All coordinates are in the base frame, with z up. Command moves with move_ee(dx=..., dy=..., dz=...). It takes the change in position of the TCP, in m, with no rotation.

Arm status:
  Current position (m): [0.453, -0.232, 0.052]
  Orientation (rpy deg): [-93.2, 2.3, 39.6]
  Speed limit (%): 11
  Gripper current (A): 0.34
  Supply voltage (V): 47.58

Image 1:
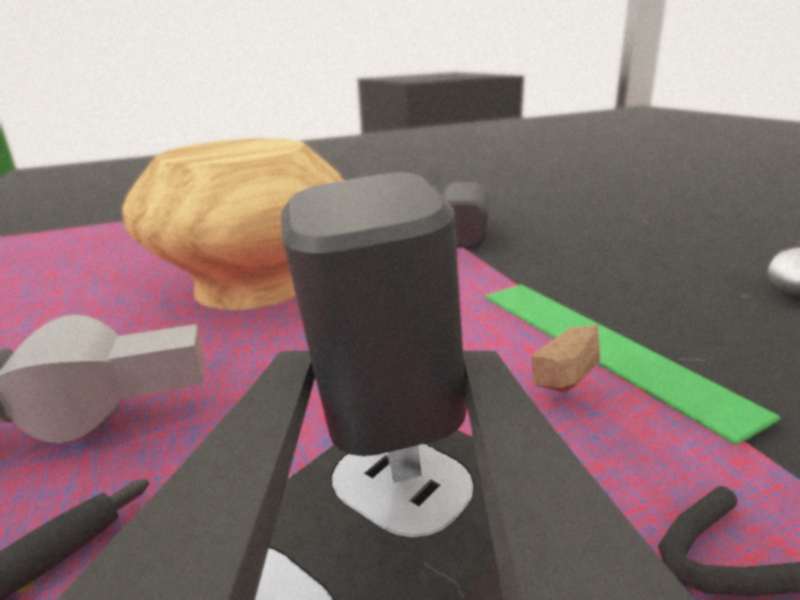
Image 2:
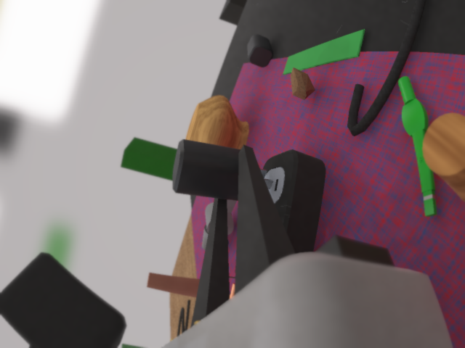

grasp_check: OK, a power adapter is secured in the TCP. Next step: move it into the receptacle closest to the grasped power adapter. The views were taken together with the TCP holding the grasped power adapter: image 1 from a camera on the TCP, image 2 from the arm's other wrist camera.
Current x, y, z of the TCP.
[0.453, -0.232, 0.052]
